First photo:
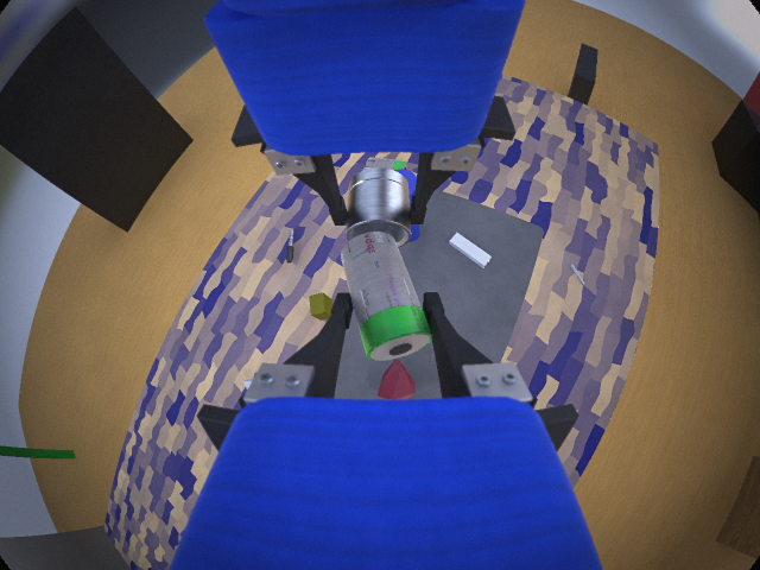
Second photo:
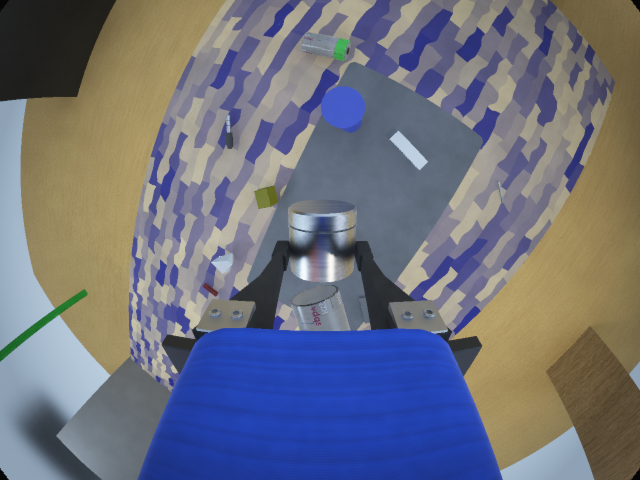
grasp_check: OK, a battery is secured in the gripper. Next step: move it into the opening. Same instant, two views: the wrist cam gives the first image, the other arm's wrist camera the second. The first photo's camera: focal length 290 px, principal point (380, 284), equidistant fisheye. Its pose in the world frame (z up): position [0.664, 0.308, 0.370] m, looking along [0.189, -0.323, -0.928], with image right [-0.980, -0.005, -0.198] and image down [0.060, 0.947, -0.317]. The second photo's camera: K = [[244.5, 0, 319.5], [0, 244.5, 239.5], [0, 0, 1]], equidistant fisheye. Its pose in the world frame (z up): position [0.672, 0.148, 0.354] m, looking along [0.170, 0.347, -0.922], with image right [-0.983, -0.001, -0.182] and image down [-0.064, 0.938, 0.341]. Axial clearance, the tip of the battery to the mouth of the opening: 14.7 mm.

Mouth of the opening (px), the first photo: (378, 237)
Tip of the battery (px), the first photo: (368, 251)
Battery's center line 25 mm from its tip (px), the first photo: (380, 286)
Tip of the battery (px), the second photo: (314, 294)
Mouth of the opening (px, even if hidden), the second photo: (322, 266)
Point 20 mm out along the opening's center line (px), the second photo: (322, 292)
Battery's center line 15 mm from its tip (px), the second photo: (320, 314)
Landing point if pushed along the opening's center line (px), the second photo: (313, 274)
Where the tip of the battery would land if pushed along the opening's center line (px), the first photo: (369, 228)

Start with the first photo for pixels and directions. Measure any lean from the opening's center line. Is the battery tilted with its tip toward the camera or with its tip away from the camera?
It's tilted 13.8° with its tip away from the camera.

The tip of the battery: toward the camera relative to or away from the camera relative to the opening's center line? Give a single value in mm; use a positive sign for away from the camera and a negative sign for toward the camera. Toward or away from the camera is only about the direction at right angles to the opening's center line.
-10.6
